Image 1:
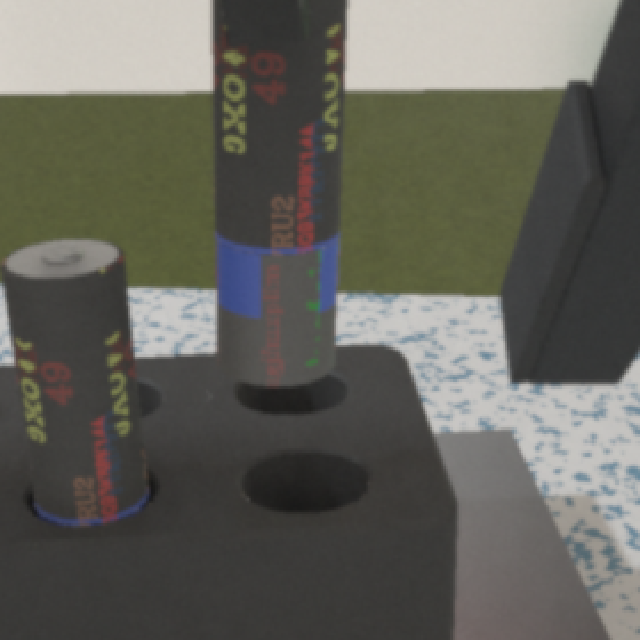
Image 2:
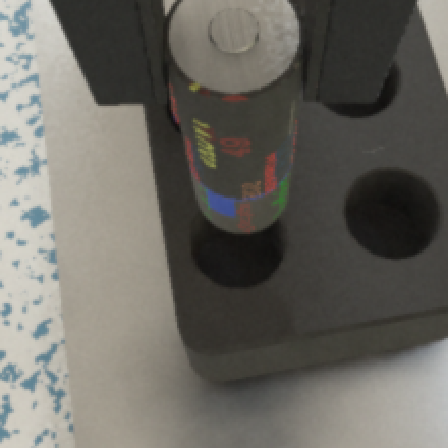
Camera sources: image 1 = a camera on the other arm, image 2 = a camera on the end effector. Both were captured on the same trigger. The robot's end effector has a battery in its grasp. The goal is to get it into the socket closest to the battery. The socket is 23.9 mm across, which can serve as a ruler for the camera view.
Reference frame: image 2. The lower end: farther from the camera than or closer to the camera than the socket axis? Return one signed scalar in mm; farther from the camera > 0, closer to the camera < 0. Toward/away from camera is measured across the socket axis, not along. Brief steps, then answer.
Image 2: lower end at (242, 189), socket at (238, 240)
Image 1: lower end at (275, 362), socket at (304, 478)
Let g be the gap along the axis, d the offset away from image 2's camera, and s the offset to the right in image 2
s ≈ 1.2 mm
In image 2 it looks 11.6 mm out along the axis: 0.31 g + 0.95 d - 0.01 s = 11.6
In image 1 it looks 20.9 mm out along the axis: 0.87 g + 0.06 d + 0.48 s = 20.9
Solving: g = 23.0 mm, d = 4.7 mm
Final answer: 4.7
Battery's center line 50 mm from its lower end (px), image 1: (278, 73)
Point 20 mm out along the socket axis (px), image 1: (301, 380)
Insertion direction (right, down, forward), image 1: [0.06, 0.87, 0.48]
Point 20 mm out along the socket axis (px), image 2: (237, 213)
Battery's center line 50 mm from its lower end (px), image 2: (237, 93)
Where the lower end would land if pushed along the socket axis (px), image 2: (242, 222)
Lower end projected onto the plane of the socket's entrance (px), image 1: (280, 475)
